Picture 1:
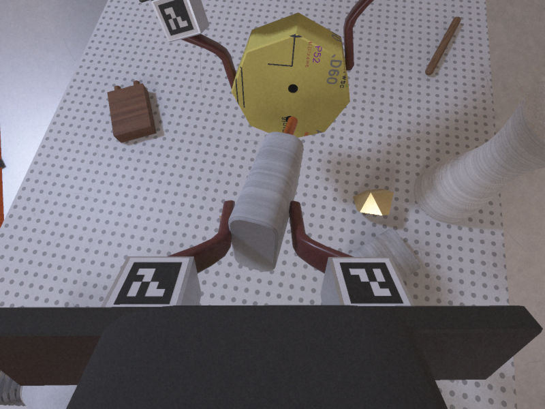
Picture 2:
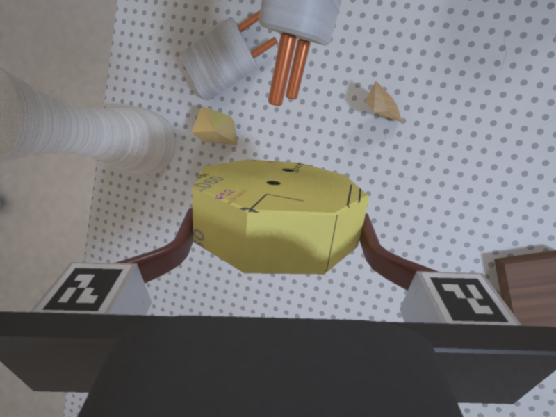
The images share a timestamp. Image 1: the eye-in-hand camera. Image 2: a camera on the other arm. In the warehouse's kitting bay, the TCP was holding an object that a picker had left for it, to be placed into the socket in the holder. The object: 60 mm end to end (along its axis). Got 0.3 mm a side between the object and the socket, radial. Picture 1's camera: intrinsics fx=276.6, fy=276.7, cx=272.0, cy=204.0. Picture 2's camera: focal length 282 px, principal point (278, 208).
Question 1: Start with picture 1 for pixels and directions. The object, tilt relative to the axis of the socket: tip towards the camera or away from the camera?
away

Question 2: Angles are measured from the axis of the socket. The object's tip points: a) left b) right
b

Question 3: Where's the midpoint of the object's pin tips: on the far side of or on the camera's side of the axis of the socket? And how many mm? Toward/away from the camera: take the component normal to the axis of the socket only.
camera's side, 1.5 mm

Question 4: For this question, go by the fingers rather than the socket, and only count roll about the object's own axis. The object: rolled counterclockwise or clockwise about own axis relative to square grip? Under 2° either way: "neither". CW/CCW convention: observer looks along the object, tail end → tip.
neither

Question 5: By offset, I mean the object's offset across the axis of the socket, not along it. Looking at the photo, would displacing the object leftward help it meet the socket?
Yes

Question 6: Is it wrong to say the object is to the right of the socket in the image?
No

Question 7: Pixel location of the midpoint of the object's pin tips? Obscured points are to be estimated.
(291, 137)

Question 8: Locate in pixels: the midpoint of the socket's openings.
(291, 104)

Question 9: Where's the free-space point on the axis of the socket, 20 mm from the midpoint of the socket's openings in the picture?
(288, 132)

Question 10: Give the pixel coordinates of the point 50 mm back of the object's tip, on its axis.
(261, 224)

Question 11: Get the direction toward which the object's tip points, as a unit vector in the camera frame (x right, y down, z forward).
[0.25, -0.76, 0.60]

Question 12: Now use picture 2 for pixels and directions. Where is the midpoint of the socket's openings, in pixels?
(281, 176)

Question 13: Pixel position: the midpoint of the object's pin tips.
(283, 101)

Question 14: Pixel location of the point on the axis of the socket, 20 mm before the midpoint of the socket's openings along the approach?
(287, 118)

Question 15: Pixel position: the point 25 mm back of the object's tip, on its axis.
(303, 9)

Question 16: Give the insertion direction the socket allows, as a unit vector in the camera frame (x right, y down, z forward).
[-0.09, 0.92, 0.38]

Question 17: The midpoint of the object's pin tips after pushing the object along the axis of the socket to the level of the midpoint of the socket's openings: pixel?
(276, 176)

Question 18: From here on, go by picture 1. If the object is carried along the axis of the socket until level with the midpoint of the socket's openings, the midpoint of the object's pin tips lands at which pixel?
(294, 102)
